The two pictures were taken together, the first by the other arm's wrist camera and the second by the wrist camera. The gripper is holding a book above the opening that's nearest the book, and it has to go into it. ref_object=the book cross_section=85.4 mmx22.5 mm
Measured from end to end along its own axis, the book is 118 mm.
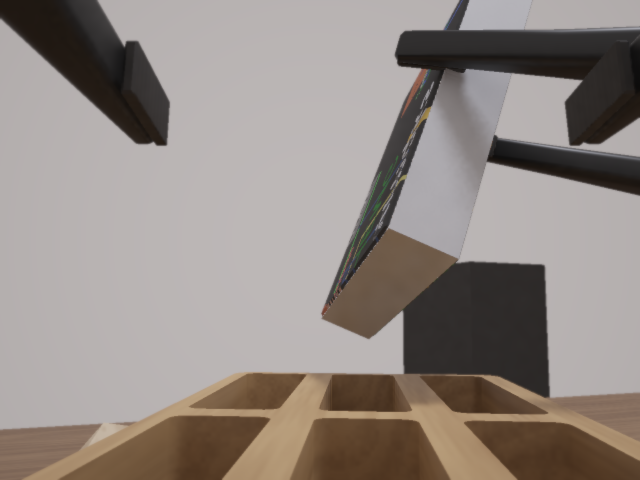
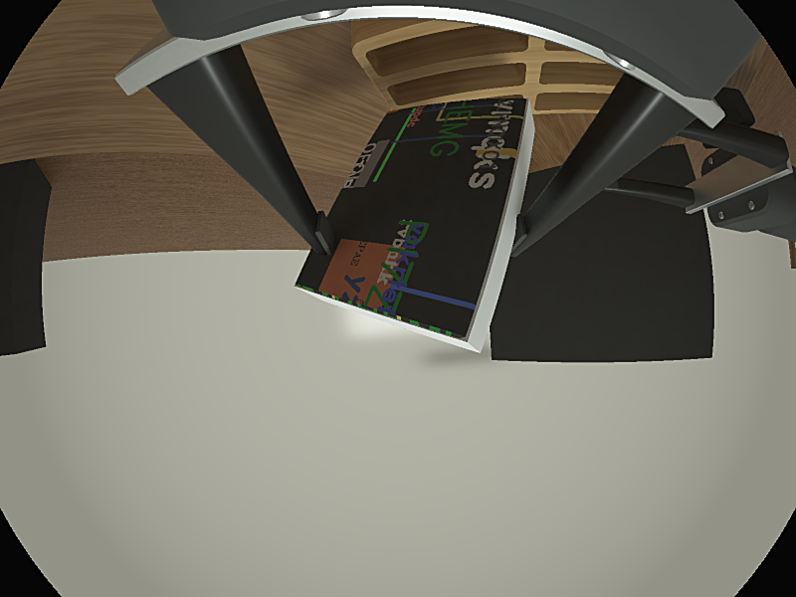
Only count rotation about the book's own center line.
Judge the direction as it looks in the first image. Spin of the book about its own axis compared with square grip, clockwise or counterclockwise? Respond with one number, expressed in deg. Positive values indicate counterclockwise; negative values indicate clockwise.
-29.4
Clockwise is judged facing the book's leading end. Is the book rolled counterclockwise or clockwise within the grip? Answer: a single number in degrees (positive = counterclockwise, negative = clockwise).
-29.4
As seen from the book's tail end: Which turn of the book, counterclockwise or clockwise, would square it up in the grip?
Clockwise
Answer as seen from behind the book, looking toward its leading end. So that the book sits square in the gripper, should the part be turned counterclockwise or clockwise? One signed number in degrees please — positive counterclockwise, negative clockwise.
-29.4
